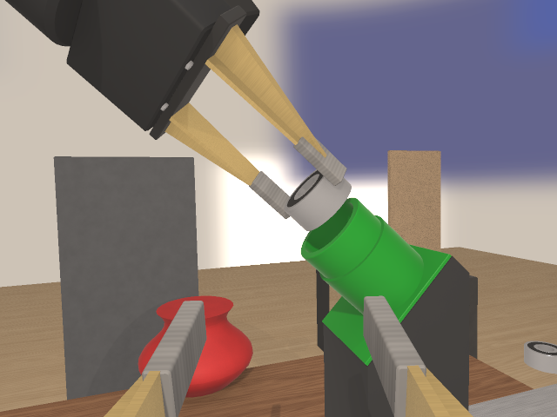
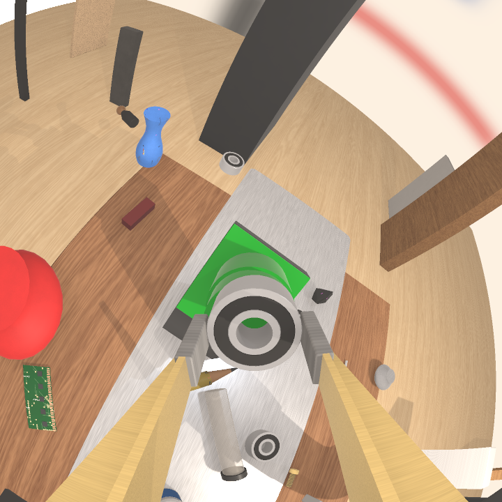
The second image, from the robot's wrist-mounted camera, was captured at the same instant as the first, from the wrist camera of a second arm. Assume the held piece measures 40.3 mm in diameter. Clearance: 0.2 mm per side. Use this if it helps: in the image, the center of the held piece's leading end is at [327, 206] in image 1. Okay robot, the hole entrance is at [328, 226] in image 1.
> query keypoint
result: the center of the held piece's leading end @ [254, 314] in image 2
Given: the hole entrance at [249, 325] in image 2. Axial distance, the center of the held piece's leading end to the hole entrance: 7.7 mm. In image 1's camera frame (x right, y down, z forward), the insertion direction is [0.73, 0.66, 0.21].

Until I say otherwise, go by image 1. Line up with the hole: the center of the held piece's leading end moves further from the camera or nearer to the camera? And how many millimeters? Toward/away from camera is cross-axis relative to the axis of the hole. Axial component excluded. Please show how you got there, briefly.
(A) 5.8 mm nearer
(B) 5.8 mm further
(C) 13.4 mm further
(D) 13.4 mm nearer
Image 1: leading end at [327, 206], hole at [328, 226]
Image 2: leading end at [254, 314], hole at [249, 325]
Let g be the gap along the axis, d the offset away from image 1's camera, and s the offset downward in image 1
s ≈ -8.6 mm
In image 1 it looks 9.1 mm out along the axis: 0.94 g + 0.34 d + 0.01 s = 9.1
In image 2 it looks -5.2 mm out along the axis: 0.48 g - 0.63 d + 0.61 s = -5.2
Solving: g = 7.7 mm, d = 5.8 mm
So: A

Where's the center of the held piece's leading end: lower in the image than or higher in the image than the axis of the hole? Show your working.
Leading end at [327, 206], hole at [328, 226]
Gap along the axis ≈ 7.7 mm
Pushed straight in, it lands at [335, 214]
Its miss has a component of 13.8 px toward the top of the picture
Scale that way ≈ 1.6 px/mm
Offset = 13.8 / 1.6 = 8.6 mm
So: higher

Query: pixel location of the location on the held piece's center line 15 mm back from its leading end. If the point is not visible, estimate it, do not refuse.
[310, 190]

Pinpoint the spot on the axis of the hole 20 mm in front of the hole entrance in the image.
[305, 205]

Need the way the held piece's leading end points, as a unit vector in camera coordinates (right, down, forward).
[0.72, 0.67, 0.20]

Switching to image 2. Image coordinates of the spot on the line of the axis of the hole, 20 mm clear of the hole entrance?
[248, 345]

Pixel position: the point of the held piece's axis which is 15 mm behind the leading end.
[254, 329]

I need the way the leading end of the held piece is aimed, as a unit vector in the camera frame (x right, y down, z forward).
[0.02, -0.19, 0.98]

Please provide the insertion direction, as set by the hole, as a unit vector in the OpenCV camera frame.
[0.02, -0.21, 0.98]

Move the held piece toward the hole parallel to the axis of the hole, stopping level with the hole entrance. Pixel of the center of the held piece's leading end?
[254, 308]

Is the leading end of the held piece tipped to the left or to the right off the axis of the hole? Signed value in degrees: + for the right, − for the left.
0
